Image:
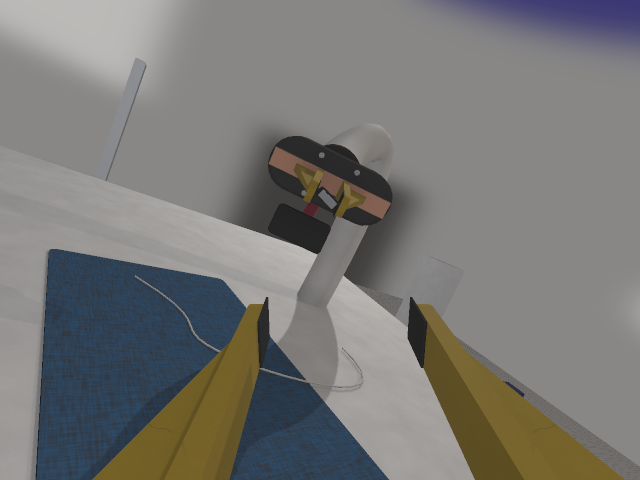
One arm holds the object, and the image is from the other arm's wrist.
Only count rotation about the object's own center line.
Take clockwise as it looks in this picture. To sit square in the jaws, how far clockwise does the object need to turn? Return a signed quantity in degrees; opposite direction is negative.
-20
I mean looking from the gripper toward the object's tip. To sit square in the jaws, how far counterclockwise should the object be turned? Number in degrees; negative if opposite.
-20
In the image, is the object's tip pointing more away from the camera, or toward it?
Toward
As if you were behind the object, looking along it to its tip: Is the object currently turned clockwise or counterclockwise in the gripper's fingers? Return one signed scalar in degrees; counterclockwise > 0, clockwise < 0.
20
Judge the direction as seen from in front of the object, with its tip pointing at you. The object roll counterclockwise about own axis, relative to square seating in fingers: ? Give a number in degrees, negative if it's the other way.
-20
